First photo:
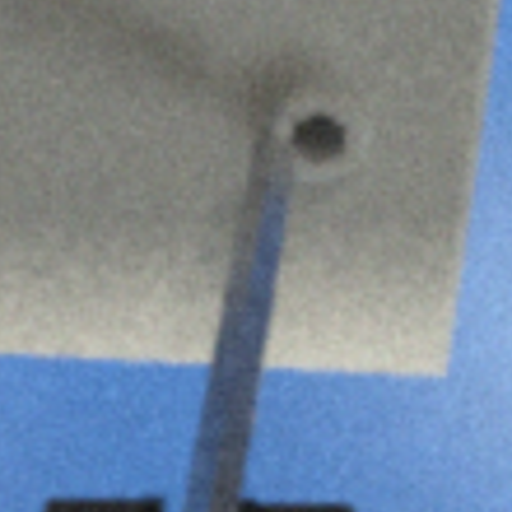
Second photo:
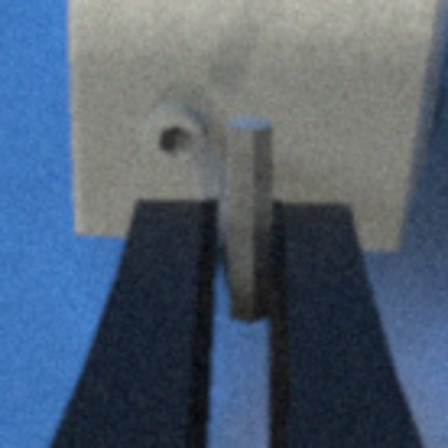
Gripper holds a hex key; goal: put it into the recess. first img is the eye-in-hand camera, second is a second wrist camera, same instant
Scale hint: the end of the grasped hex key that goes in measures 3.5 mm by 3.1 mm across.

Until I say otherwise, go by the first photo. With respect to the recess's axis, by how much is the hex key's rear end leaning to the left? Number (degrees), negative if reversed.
10

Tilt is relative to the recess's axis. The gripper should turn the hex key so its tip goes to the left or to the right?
So the tip goes to the left.

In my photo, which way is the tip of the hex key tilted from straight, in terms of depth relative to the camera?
Toward the camera
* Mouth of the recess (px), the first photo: (318, 139)
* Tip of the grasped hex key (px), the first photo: (276, 152)
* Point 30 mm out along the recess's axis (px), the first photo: (344, 386)
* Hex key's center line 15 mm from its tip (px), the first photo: (245, 322)
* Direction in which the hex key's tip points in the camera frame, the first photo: [0.15, -0.77, 0.62]
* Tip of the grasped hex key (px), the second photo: (201, 148)
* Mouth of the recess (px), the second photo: (175, 141)
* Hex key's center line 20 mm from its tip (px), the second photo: (222, 212)
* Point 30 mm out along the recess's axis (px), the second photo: (155, 338)
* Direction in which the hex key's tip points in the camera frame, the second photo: [-0.14, -0.23, 0.96]
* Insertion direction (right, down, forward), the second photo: [0.01, -0.53, 0.85]
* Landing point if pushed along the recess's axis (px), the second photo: (202, 139)
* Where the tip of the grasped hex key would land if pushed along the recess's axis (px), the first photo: (275, 141)
